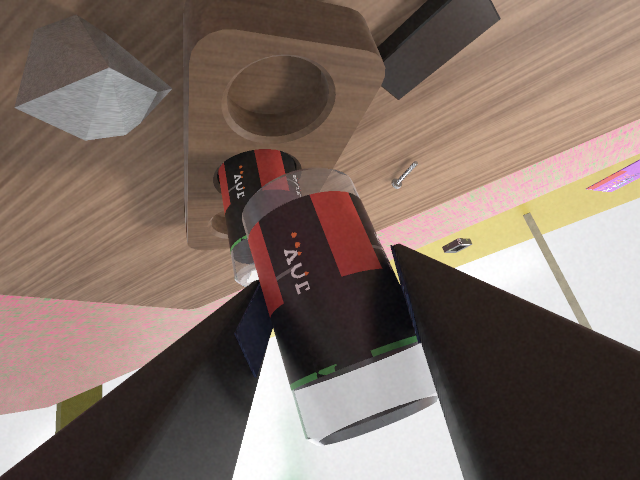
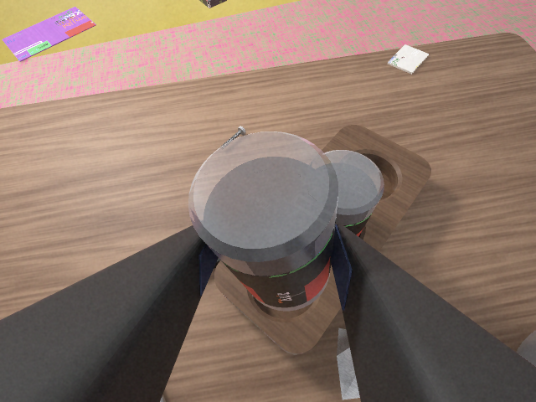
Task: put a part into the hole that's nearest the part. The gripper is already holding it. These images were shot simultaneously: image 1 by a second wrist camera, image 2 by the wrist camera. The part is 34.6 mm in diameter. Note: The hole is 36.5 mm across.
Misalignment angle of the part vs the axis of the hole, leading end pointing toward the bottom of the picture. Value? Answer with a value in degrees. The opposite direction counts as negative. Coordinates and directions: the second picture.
1
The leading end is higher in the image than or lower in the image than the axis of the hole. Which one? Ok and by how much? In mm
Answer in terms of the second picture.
3.9 mm lower
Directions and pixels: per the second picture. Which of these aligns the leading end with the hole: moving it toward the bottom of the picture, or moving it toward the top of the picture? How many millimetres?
3.9 mm up
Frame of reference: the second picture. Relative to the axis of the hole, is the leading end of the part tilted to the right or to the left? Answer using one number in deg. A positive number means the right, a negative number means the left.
6
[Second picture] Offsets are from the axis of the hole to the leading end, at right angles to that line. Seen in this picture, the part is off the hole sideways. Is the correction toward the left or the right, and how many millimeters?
Toward the left, 1.1 mm
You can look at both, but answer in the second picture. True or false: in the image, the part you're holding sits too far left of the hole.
False
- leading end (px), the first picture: (297, 201)
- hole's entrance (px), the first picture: (280, 105)
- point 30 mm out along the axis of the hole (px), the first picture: (298, 175)
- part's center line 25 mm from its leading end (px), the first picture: (325, 275)
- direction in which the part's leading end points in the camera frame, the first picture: [-0.33, -0.86, 0.39]
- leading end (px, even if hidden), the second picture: (286, 266)
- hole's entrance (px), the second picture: (283, 281)
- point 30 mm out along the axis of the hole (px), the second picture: (283, 265)
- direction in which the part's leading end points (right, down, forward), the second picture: [0.15, 0.49, 0.86]
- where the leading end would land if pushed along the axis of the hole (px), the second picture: (286, 289)
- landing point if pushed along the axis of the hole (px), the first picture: (272, 99)
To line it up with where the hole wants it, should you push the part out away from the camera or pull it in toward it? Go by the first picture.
Push out
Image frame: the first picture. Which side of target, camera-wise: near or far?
Near.
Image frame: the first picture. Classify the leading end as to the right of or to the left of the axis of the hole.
left
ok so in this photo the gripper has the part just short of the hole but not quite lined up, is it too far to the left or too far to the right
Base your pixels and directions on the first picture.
too far to the left
